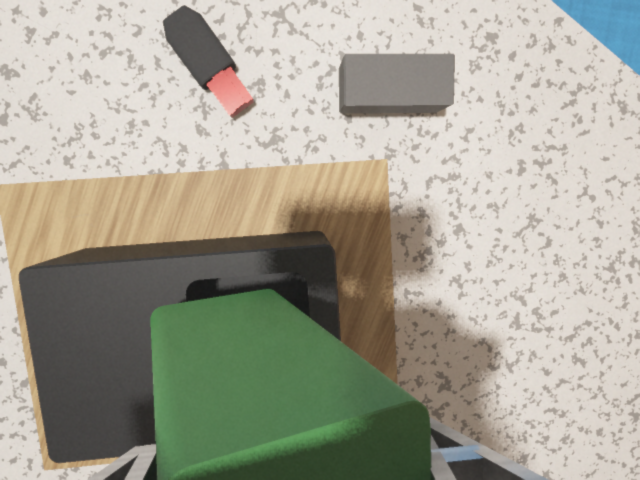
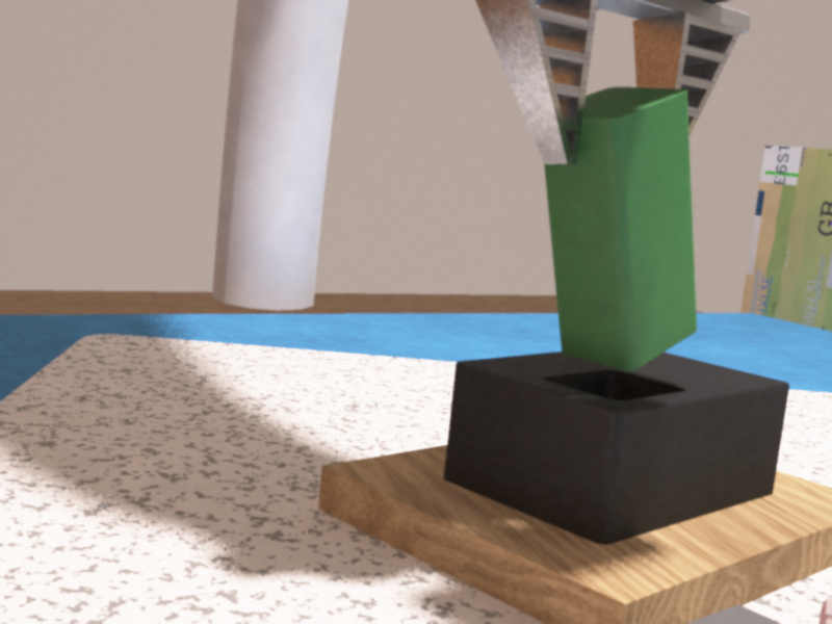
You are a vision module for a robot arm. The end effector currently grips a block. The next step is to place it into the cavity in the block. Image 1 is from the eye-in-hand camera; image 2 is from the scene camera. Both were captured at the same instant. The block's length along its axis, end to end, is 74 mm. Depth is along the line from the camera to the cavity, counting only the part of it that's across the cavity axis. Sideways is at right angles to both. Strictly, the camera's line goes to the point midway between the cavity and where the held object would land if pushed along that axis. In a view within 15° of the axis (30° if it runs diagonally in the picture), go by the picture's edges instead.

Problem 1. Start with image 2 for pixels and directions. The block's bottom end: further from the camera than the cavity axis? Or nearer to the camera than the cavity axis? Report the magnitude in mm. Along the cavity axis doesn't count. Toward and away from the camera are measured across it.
Further, 7 mm
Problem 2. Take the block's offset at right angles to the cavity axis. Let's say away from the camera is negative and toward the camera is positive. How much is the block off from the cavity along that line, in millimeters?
-7 mm
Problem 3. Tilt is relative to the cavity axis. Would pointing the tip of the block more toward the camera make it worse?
No
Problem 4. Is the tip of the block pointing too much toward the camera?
No
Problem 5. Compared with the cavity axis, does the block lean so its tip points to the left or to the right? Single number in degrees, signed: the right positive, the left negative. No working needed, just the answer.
10.2
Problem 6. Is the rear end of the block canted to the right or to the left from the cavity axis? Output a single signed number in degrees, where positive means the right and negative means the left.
-10.2
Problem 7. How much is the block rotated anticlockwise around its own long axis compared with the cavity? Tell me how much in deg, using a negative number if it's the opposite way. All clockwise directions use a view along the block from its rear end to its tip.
0.0
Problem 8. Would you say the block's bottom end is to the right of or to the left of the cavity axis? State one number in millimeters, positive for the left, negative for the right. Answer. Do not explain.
-3
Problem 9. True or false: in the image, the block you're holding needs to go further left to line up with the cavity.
True
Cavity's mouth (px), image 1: x=250, y=322
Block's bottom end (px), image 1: x=221, y=344
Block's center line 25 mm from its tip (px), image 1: x=239, y=378
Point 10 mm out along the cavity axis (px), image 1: x=246, y=333
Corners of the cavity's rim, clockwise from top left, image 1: x=184, y=280, x=306, y=271, x=313, y=361, x=194, y=372
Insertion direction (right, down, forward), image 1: [-0.07, -0.13, 0.99]
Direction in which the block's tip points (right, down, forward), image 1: [-0.38, -0.10, 0.92]
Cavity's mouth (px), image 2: x=614, y=384
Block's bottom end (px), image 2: x=629, y=340
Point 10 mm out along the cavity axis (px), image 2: x=618, y=352
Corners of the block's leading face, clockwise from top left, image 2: x=556, y=352, x=627, y=312, x=701, y=329, x=632, y=373
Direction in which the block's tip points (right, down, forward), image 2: [0.13, 0.92, 0.36]
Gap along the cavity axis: 13 mm
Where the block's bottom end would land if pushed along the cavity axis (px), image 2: x=624, y=381
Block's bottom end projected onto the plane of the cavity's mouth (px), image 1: x=228, y=329
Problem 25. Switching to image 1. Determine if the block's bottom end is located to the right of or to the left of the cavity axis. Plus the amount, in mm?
Left, 6 mm
